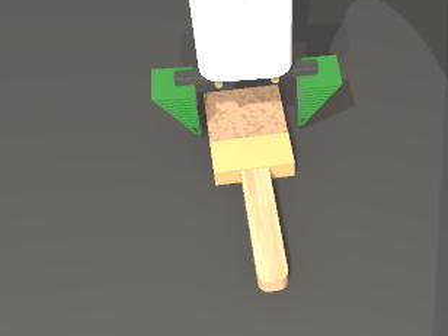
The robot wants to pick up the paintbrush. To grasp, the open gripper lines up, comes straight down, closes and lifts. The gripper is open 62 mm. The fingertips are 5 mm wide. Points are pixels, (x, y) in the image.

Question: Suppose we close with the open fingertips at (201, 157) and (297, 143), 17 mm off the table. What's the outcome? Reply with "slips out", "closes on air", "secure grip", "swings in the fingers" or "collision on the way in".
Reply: closes on air
